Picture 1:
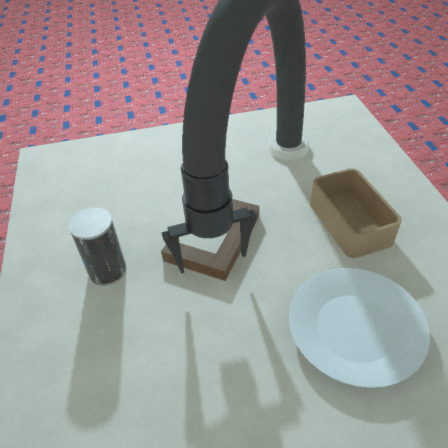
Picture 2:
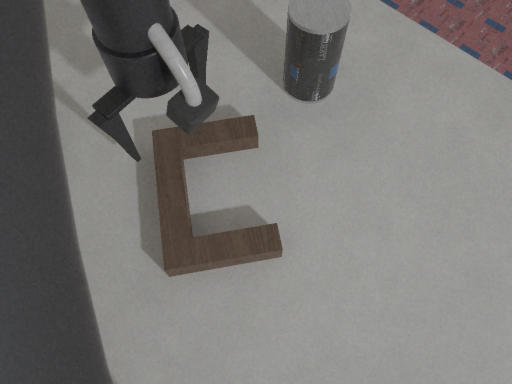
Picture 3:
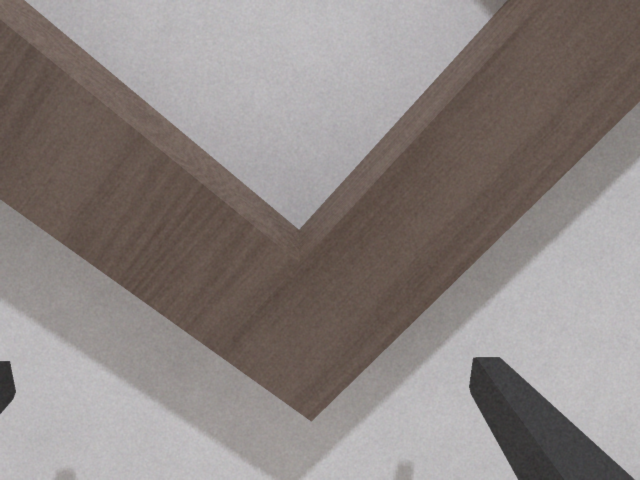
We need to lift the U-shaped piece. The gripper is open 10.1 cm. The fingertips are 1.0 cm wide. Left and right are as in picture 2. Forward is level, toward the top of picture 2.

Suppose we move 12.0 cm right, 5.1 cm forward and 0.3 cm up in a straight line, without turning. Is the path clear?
No
